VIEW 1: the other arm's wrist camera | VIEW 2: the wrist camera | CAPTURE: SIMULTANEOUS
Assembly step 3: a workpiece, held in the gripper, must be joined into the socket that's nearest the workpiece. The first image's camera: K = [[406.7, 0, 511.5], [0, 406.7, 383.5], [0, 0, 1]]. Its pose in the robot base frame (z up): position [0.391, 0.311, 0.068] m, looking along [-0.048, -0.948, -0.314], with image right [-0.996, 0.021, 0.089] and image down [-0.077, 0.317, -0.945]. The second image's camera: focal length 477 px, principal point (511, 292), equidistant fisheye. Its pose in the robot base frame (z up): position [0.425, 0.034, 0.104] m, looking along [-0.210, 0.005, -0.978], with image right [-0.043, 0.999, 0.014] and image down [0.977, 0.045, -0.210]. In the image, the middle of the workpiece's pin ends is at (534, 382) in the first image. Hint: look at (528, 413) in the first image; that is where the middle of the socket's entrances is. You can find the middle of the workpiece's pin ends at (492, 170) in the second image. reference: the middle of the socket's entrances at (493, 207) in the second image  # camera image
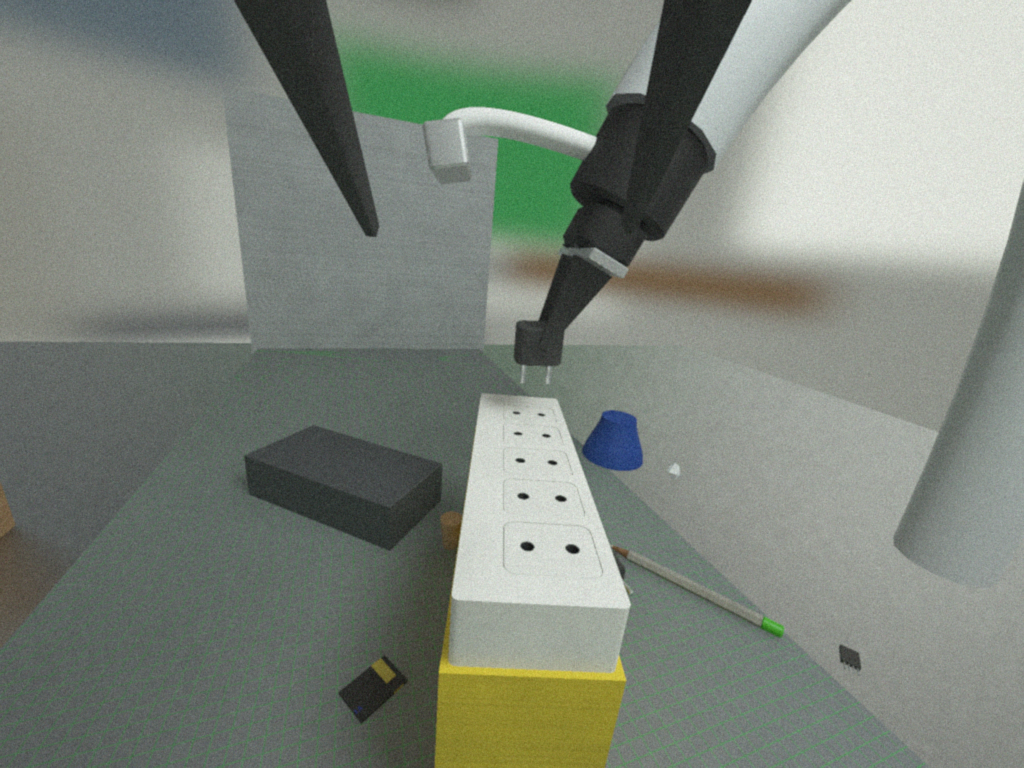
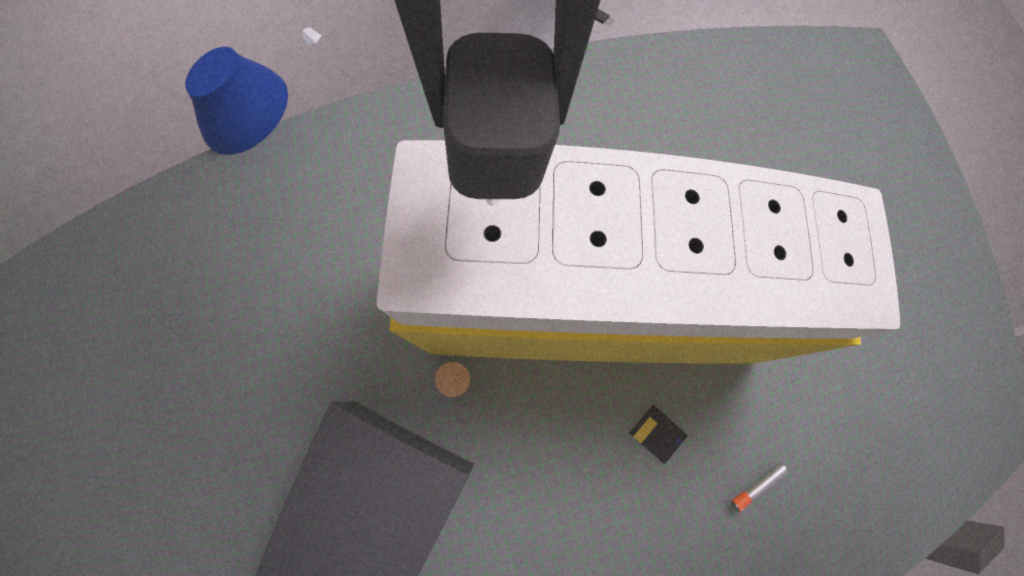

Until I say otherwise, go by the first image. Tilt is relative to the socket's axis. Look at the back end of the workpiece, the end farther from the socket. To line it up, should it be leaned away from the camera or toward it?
Away

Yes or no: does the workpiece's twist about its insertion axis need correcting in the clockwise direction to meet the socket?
Yes

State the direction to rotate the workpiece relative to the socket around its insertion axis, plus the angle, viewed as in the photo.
clockwise, 4°
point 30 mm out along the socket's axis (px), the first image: (533, 376)
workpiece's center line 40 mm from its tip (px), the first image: (539, 329)
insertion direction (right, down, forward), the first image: [-0.09, 0.95, 0.31]
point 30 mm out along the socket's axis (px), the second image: (491, 168)
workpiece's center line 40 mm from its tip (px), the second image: (500, 95)
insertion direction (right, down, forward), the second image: [-0.01, 0.21, 0.98]
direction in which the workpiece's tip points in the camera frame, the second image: [-0.08, 0.18, 0.98]
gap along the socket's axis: 25 mm
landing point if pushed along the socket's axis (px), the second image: (494, 202)
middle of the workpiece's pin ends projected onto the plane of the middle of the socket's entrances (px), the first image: (531, 414)

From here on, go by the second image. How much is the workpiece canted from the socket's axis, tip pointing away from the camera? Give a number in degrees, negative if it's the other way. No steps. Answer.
2
